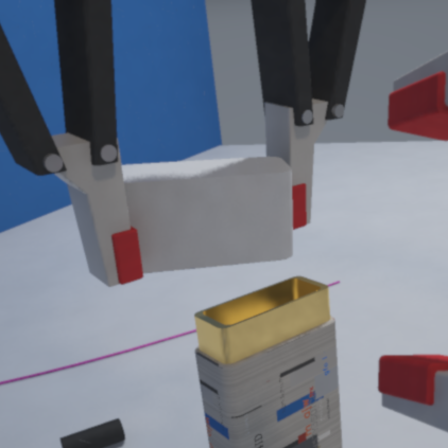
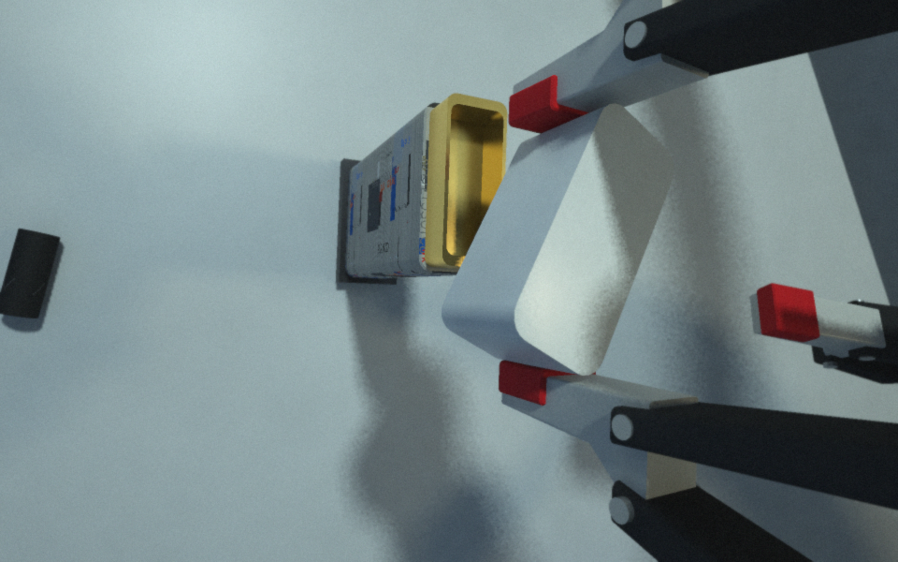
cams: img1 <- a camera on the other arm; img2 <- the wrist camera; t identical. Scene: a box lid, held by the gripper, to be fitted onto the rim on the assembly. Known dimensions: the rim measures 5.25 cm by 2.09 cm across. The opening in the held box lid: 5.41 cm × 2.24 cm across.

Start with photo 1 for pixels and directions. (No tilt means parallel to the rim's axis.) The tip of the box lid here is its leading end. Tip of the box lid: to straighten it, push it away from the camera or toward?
Toward
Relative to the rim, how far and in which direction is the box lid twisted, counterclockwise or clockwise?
It's twisted 27° clockwise.
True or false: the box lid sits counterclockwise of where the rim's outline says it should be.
False.
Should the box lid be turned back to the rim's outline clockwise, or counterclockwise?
counterclockwise
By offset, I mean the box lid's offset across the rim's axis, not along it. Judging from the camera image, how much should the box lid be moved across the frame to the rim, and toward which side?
18.1 mm toward the right
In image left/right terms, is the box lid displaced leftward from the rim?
Yes
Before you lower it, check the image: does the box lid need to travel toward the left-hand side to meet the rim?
No
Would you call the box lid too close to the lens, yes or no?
Yes
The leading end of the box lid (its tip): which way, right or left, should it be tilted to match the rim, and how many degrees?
Right, 3°
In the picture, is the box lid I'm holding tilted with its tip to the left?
Yes
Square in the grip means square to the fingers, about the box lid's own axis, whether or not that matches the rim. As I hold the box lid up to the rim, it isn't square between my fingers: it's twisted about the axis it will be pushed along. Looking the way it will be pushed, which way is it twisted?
Clockwise
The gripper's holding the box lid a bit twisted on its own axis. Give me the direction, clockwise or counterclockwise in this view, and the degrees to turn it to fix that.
Counterclockwise, 27°
